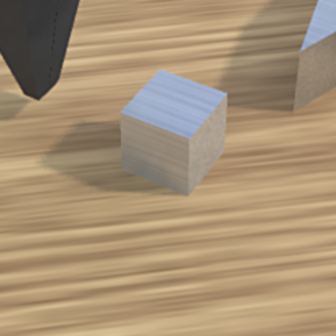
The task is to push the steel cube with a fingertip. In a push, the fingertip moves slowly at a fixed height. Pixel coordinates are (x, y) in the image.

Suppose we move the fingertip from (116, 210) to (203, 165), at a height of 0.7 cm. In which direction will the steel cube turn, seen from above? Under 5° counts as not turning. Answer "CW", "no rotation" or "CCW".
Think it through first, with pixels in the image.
In the image, it goes mostly right.
The center of mass is at (173, 132). Projected to the push's height, it's at (173, 141).
The push's line passes below the center of mass.
Pushing right, below the center of mass, turns it counterclockwise.
Answer: CCW
